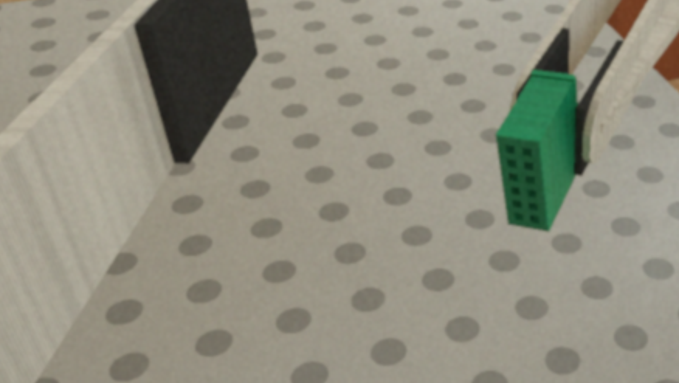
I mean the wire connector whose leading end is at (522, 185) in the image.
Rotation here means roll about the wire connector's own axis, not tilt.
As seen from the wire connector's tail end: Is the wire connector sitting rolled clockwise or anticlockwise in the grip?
clockwise
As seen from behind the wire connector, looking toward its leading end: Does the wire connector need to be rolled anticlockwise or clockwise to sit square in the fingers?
anticlockwise
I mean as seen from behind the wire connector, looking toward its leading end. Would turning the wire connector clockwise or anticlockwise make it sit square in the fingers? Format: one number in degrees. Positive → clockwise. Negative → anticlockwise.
-5.3
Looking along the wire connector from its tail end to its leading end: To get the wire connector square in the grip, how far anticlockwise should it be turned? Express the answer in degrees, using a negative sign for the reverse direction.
5.3
